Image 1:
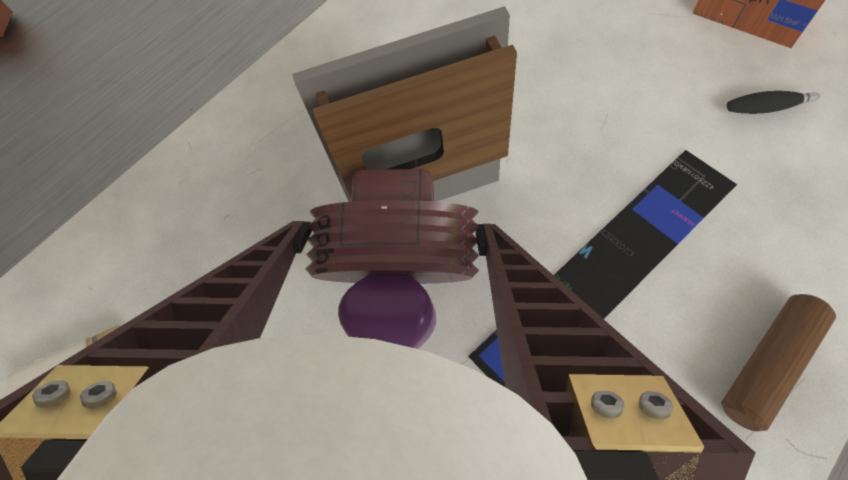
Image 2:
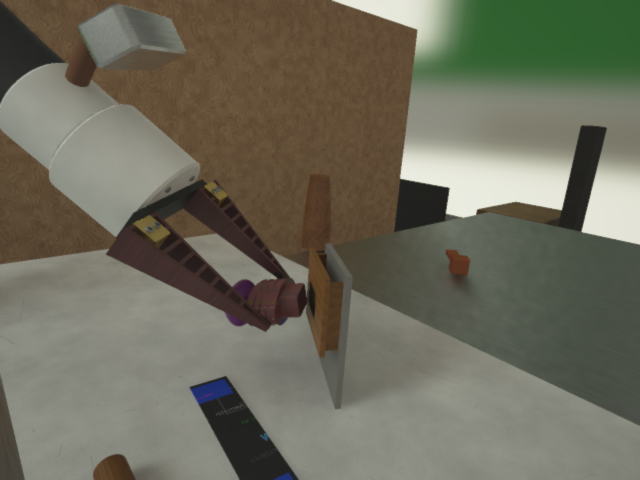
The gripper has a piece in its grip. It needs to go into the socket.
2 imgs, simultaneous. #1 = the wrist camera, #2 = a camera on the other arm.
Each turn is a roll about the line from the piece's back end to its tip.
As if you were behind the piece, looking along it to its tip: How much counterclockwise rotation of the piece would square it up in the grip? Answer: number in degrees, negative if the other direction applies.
-4
